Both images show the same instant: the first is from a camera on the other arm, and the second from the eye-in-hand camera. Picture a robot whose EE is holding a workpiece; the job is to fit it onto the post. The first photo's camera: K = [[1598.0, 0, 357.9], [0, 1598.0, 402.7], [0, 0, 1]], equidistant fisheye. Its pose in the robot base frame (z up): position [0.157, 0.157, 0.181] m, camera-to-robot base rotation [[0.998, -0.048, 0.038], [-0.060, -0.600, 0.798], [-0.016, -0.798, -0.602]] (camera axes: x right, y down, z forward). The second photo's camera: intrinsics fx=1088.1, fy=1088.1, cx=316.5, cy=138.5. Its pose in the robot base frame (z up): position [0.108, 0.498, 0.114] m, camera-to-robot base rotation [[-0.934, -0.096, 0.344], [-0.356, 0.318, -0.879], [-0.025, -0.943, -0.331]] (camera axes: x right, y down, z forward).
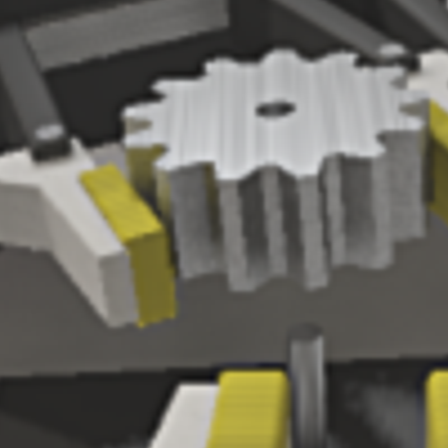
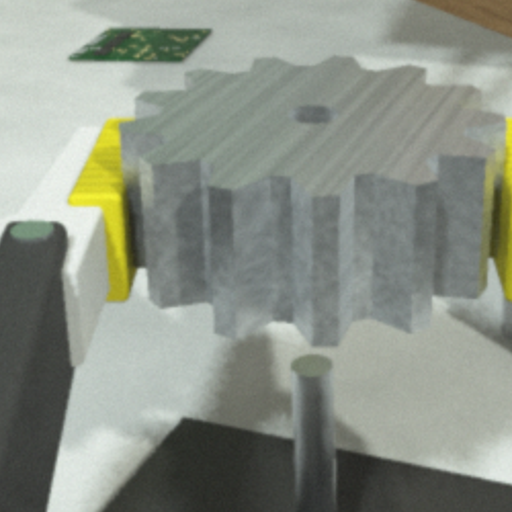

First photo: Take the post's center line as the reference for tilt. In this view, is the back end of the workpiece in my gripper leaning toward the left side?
Yes

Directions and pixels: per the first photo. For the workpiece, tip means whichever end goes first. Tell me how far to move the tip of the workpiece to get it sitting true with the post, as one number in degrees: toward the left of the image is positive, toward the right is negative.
2°

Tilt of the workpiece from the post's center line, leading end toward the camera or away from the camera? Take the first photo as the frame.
toward

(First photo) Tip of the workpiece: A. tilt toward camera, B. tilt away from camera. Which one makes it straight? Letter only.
B

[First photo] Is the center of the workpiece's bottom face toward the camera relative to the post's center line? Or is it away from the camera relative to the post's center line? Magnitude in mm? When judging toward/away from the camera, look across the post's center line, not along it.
away, 3.7 mm

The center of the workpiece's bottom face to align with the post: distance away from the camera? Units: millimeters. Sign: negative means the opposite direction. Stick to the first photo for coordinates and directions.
-3.7
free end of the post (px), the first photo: (304, 333)
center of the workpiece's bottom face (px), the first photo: (284, 215)
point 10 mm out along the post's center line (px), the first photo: (301, 282)
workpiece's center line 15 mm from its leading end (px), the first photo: (276, 130)
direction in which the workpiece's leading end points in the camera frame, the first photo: [0.06, 0.82, 0.57]
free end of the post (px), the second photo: (311, 365)
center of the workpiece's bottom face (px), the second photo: (313, 245)
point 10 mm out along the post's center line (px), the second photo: (309, 301)
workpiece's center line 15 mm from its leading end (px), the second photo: (313, 140)
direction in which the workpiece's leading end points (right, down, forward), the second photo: [0.00, 0.92, 0.38]
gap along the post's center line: 20.4 mm
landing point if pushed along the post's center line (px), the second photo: (317, 381)
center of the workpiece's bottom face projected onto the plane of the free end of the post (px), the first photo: (289, 321)
